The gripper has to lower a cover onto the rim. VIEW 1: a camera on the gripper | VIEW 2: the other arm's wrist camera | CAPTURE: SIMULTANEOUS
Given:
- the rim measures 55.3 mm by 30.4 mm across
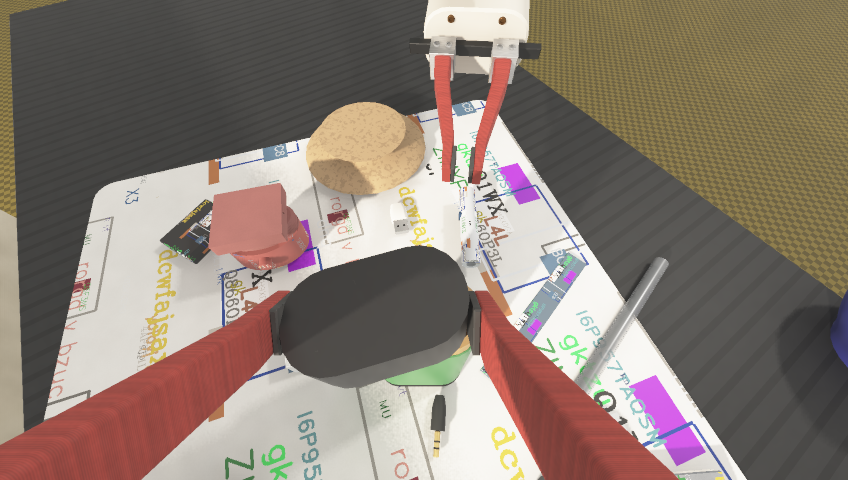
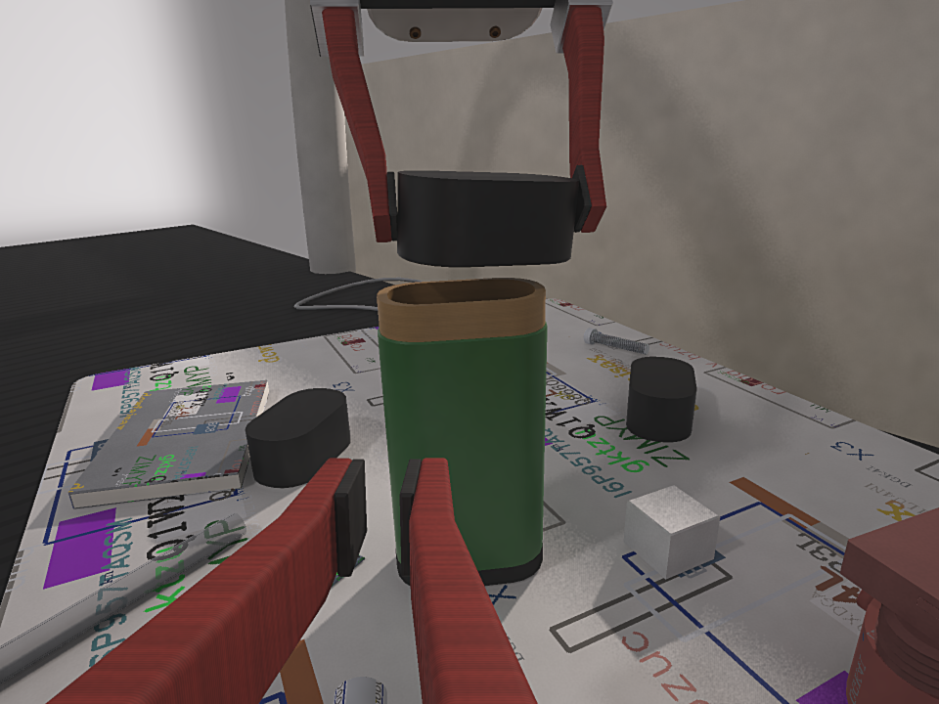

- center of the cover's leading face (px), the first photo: x=389, y=327
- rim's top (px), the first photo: x=415, y=312
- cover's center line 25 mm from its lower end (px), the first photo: x=374, y=306
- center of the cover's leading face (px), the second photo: x=485, y=255
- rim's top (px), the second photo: x=461, y=290
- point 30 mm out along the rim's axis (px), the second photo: x=458, y=197
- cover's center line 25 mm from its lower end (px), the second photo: x=490, y=178
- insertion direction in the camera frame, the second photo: [0.03, 0.93, 0.36]
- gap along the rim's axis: 9.5 mm
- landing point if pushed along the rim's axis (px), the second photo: x=486, y=282
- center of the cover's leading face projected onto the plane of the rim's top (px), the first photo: x=391, y=334
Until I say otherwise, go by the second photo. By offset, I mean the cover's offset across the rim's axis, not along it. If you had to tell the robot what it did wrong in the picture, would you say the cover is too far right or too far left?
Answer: I'd say it's too far right.
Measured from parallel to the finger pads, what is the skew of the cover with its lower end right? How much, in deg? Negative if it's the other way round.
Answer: -4
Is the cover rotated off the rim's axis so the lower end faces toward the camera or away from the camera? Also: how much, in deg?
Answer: toward, 1°
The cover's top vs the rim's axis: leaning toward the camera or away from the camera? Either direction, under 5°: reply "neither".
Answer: neither
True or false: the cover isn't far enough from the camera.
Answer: False
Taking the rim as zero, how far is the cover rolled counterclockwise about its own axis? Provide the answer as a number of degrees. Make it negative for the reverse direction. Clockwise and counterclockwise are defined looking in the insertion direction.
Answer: 15
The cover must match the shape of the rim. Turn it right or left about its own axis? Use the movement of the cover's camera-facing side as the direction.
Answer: left
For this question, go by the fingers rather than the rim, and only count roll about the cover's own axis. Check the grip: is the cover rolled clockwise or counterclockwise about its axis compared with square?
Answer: counterclockwise
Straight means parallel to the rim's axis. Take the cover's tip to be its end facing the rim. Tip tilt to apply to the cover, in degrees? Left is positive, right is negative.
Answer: -4°
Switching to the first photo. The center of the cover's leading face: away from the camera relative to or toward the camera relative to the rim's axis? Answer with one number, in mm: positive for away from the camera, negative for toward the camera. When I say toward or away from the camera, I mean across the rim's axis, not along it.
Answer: -6.3
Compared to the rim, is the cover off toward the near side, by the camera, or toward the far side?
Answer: Toward the near side, 6.3 mm.
